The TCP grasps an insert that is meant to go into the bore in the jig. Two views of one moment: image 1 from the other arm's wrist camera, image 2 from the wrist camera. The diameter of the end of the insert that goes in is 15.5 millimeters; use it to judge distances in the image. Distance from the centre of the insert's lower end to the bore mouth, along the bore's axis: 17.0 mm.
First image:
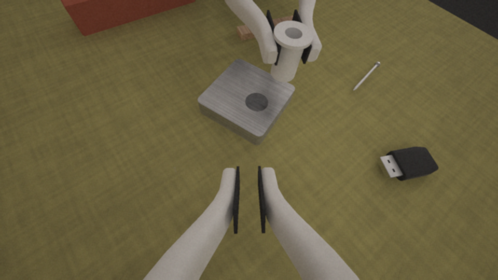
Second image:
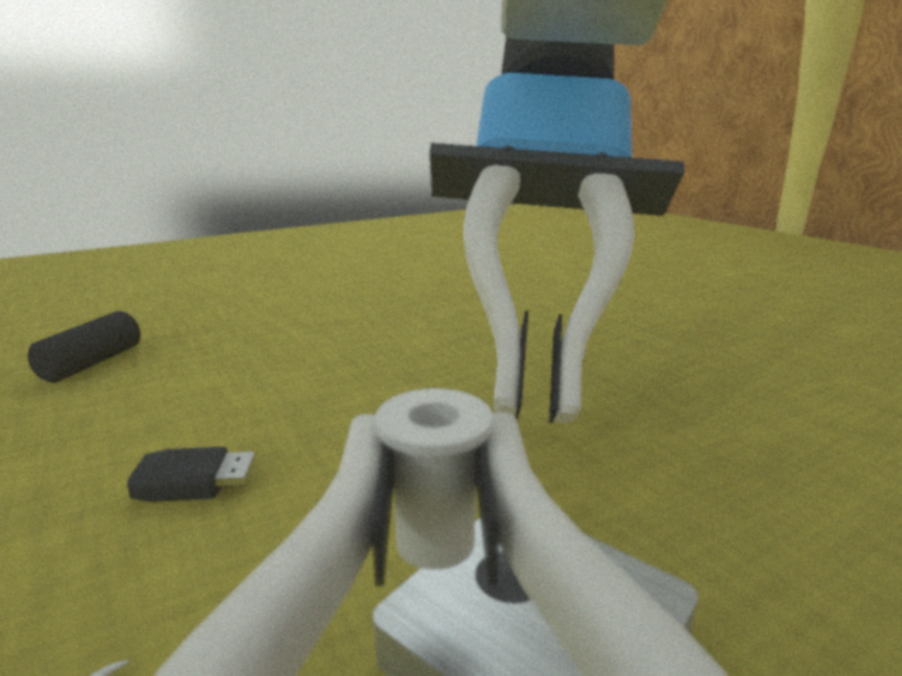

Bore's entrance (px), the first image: (256, 101)
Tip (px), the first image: (282, 73)
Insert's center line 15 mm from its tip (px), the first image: (287, 53)
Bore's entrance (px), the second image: (510, 575)
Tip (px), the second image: (435, 541)
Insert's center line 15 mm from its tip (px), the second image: (434, 477)
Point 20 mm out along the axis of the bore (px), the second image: (513, 501)
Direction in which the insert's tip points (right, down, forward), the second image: [0.01, 0.93, 0.37]
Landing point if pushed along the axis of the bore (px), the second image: (436, 606)
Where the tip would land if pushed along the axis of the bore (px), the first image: (277, 90)
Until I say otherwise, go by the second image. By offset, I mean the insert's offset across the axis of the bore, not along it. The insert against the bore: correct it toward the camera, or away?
away
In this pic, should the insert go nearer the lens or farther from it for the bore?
Farther
